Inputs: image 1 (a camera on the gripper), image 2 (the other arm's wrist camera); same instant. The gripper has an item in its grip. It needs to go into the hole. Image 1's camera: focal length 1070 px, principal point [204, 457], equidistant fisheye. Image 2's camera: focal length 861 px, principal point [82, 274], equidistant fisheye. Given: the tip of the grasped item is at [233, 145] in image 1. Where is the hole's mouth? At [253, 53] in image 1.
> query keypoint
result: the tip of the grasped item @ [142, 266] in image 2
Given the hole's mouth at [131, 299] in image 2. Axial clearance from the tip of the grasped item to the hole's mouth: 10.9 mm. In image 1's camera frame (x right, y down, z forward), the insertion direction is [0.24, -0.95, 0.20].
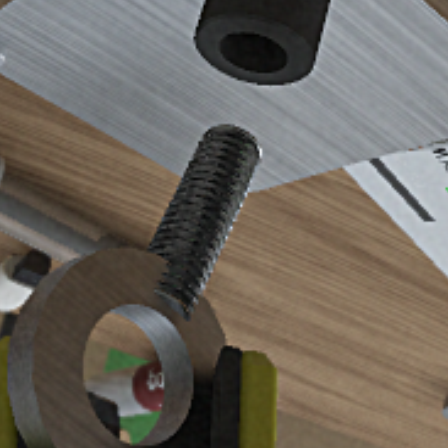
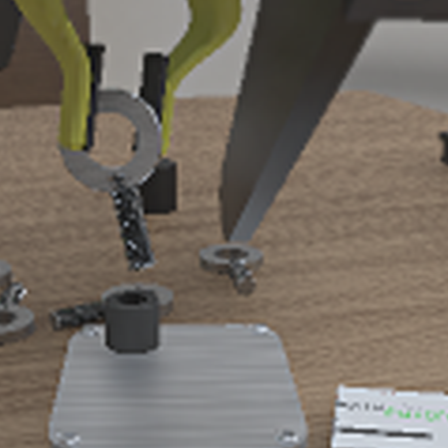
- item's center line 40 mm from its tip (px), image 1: [108, 417]
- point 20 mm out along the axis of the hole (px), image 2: [130, 230]
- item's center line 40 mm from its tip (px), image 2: [105, 121]
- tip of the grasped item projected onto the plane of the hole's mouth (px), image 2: [143, 303]
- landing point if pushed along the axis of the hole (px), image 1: [253, 74]
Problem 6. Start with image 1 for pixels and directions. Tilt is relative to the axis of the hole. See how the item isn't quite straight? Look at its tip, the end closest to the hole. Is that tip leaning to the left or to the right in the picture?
Right
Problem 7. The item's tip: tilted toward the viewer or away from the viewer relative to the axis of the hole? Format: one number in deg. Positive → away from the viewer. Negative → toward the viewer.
+12
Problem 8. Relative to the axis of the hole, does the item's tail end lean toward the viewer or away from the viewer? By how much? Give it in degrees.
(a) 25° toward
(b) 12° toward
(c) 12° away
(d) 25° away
b
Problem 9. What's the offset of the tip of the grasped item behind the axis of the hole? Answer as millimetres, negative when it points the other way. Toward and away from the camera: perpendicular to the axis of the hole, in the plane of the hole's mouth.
+4.8
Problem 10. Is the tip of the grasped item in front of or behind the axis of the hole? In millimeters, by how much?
behind, 4.8 mm
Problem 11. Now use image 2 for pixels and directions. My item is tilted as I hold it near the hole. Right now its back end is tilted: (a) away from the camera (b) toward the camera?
a
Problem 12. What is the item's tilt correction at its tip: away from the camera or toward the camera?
The tip needs 6° away from the camera.
